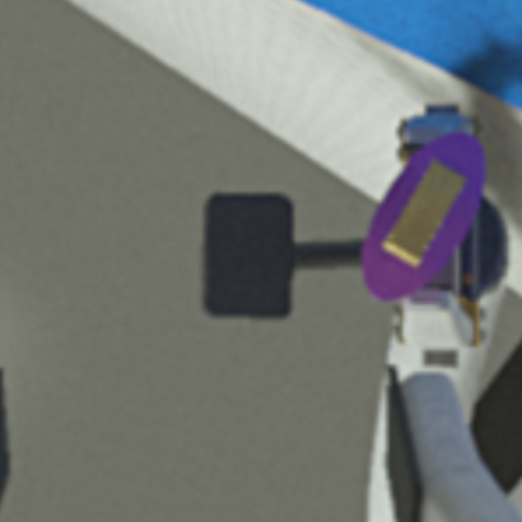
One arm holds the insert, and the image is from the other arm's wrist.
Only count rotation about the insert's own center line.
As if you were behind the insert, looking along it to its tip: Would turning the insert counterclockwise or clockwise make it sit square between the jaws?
Clockwise
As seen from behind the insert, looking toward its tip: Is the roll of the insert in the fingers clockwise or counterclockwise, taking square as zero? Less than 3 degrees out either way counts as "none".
Counterclockwise
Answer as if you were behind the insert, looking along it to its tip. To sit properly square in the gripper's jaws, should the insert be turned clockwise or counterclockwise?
Clockwise
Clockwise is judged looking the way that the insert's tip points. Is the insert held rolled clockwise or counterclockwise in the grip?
Counterclockwise
